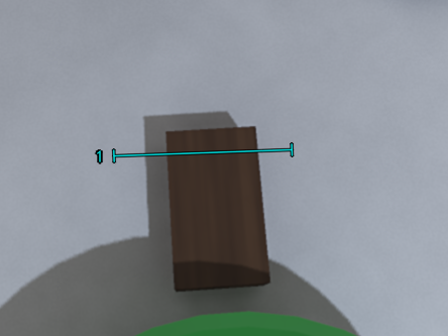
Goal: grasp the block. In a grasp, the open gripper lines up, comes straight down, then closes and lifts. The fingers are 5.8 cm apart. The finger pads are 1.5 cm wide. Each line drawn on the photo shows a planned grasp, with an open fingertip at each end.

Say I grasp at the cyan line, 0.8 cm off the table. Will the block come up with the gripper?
Yes
